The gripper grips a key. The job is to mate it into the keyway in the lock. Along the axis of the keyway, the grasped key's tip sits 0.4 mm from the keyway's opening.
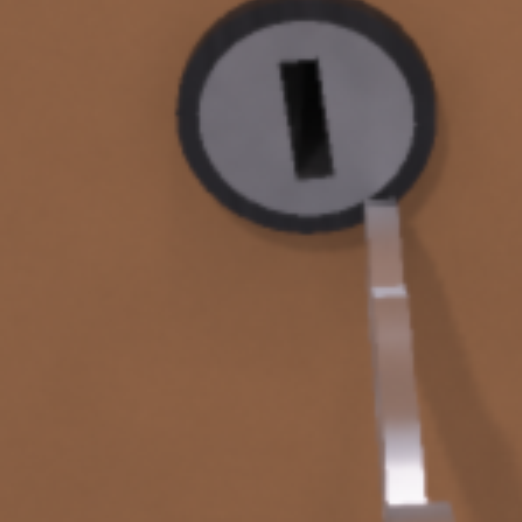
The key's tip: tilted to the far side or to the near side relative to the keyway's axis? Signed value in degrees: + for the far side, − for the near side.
-10
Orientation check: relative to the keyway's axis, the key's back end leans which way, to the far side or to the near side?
Far side
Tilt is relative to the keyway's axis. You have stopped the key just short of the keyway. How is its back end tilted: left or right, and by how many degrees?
Right, 3°
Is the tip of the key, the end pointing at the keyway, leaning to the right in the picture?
No
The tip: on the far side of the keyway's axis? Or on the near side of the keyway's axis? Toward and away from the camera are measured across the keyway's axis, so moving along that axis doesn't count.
Far side
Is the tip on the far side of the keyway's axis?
Yes
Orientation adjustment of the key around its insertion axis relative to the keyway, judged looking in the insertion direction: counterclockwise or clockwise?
counterclockwise
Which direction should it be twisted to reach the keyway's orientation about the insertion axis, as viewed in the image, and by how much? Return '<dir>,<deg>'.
counterclockwise,6
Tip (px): (379, 213)
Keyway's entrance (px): (307, 120)
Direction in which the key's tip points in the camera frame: [-0.10, -0.59, 0.80]
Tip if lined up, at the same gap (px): (306, 122)
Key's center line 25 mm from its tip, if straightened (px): (380, 424)
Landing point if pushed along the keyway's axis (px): (379, 210)
